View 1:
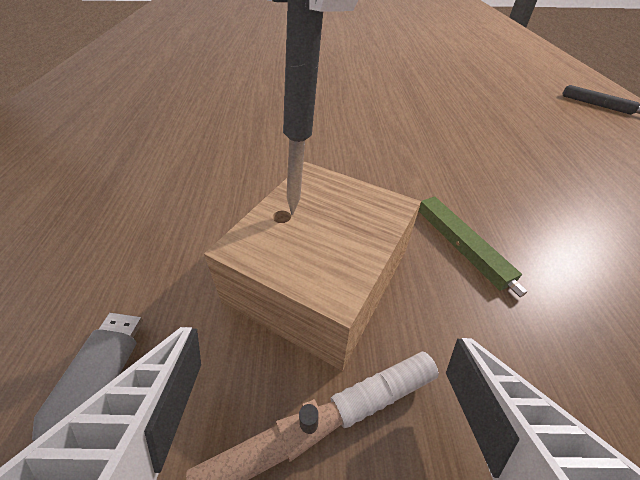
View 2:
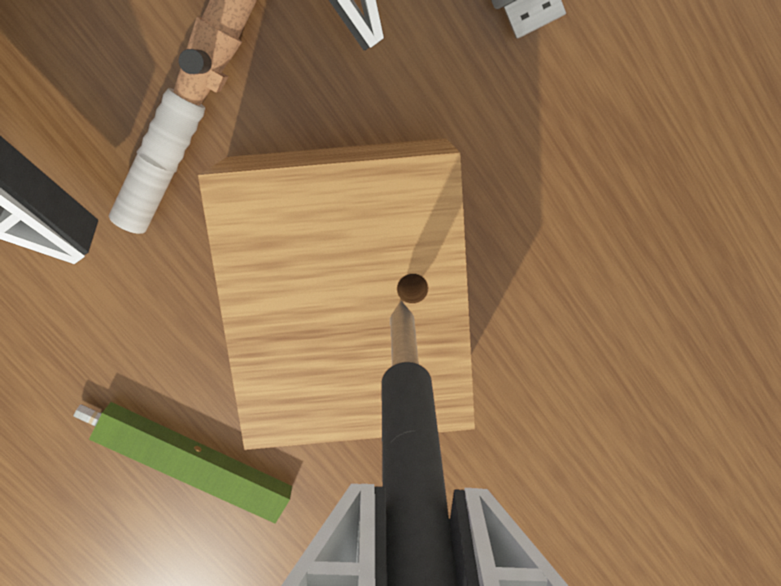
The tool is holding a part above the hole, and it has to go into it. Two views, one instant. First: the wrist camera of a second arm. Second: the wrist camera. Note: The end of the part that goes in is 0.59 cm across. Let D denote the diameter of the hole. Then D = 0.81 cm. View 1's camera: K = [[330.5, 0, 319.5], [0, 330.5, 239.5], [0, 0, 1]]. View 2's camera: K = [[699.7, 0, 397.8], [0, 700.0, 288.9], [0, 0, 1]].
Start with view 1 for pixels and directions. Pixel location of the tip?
(292, 214)

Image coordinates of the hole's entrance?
(281, 216)

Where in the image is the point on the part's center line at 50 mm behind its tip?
(300, 94)

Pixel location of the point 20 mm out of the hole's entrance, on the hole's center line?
(278, 178)

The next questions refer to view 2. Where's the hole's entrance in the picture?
(412, 288)

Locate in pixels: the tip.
(401, 302)

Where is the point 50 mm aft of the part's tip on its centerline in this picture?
(409, 423)

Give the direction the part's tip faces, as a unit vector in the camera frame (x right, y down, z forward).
[-0.03, -0.44, 0.90]

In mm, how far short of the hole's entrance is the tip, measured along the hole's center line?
0.2 mm

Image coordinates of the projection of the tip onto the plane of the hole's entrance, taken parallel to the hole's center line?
(401, 302)

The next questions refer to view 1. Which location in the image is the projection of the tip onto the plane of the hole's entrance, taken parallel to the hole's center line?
(292, 214)

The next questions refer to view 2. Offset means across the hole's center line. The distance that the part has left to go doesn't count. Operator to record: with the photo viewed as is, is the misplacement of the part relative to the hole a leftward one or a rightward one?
Leftward

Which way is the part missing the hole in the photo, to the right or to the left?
It's missing it to the left.

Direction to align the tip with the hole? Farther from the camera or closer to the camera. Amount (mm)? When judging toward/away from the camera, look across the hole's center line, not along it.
closer, 3.2 mm

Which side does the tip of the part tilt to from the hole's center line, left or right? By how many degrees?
right, 1°

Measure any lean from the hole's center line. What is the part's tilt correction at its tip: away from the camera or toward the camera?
The tip needs 8° away from the camera.

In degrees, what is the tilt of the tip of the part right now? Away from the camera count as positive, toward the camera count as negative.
-8°
